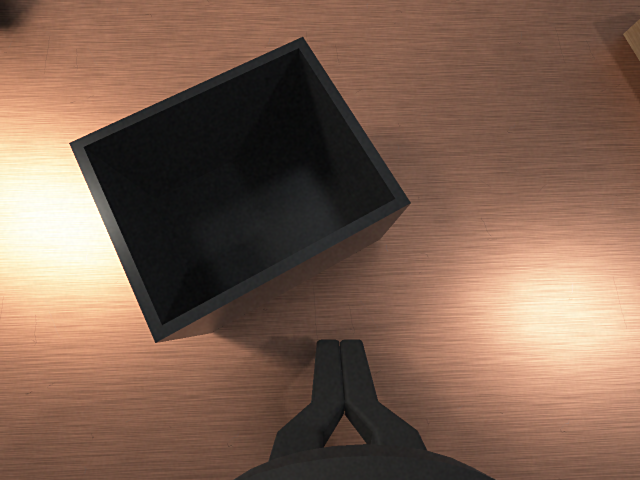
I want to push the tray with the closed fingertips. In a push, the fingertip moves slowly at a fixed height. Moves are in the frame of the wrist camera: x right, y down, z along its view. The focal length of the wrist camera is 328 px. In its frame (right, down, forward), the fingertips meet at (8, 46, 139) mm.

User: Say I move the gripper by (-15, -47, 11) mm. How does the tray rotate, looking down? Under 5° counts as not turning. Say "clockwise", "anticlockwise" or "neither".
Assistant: anticlockwise

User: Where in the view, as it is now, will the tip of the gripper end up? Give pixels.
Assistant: (305, 236)
